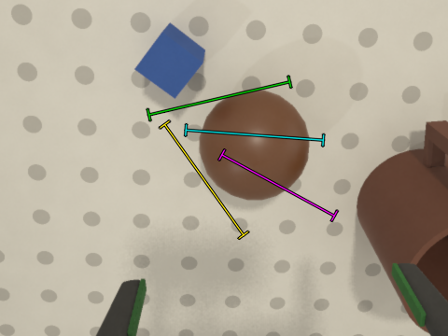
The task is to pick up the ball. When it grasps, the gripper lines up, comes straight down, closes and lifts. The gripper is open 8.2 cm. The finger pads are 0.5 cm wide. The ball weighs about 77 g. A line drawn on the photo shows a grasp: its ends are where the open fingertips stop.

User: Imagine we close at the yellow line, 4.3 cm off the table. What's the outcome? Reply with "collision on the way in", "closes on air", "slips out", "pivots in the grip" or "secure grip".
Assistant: closes on air
